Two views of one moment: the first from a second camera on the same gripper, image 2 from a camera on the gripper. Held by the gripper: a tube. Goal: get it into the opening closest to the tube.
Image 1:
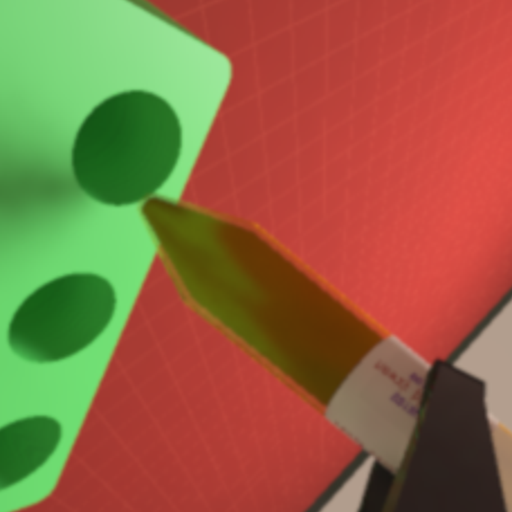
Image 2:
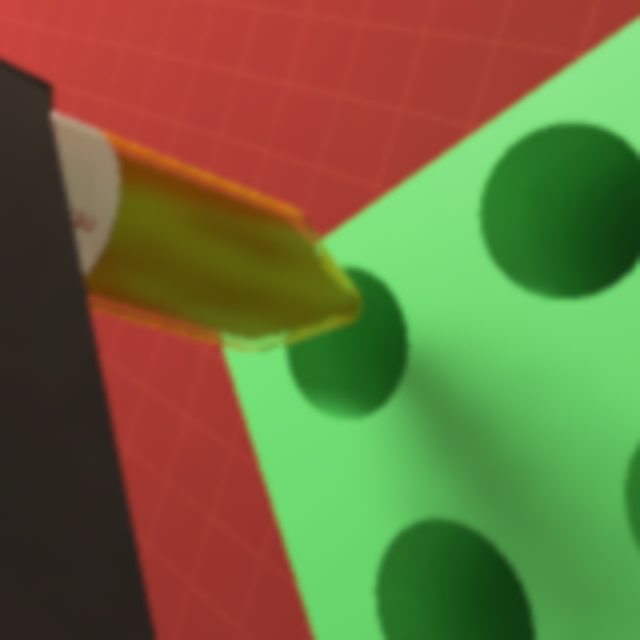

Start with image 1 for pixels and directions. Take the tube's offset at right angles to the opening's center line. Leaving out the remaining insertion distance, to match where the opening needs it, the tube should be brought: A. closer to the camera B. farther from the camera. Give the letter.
A

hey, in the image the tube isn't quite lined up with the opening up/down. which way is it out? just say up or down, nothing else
down

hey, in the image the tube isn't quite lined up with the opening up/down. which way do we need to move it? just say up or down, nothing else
up

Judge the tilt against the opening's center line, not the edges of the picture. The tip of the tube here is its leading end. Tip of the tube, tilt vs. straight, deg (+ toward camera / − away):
6°

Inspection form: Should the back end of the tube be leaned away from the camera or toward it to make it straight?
The back end should be leaned 6° toward the camera.

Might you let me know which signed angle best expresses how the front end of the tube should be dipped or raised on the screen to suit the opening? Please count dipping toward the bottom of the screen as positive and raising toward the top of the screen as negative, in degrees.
+2°

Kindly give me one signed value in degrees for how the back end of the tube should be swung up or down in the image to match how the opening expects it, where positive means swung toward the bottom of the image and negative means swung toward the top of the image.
-2°
